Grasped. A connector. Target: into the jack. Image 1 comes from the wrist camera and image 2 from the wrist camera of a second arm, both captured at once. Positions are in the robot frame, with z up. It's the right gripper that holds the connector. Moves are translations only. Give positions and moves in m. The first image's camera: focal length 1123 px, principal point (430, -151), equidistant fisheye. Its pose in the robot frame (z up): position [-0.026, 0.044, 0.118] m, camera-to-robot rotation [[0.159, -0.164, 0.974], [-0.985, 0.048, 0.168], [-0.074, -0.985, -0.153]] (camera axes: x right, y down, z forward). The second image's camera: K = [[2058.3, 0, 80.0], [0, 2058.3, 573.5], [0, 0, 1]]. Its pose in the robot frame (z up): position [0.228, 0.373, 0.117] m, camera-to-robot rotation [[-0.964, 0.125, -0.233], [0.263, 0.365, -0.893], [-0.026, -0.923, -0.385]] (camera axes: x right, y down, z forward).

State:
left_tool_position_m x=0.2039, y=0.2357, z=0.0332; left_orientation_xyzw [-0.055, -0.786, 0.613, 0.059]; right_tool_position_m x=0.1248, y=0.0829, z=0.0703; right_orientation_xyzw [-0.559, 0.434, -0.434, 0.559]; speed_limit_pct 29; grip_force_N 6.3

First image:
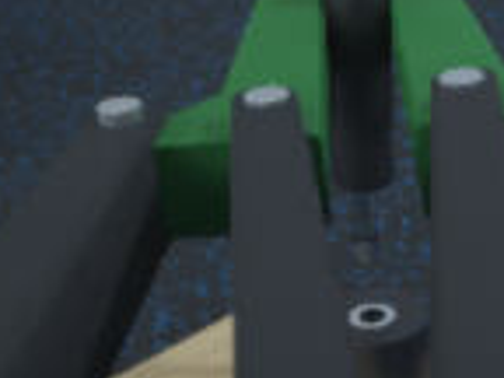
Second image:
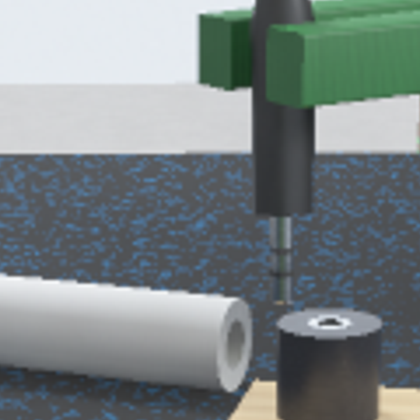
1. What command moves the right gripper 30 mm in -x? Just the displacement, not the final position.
x=-0.0300, y=0.0000, z=0.0000
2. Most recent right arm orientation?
[-0.559, 0.434, -0.434, 0.559]
